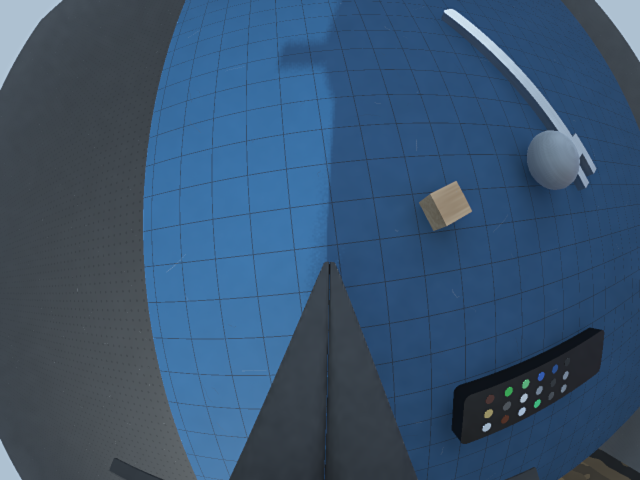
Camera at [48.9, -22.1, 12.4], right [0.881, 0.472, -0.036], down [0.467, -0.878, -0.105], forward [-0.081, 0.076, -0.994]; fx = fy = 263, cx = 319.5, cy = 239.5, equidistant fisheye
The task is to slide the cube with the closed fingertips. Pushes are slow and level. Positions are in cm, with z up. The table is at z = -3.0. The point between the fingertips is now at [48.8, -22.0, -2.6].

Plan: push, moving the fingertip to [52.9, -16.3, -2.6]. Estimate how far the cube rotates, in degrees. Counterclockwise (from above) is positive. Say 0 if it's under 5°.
0

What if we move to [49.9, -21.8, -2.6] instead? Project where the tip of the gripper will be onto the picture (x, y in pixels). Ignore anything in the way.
[347, 271]

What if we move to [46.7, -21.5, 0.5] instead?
[293, 234]

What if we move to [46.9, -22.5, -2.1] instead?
[295, 258]

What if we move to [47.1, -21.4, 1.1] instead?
[300, 234]
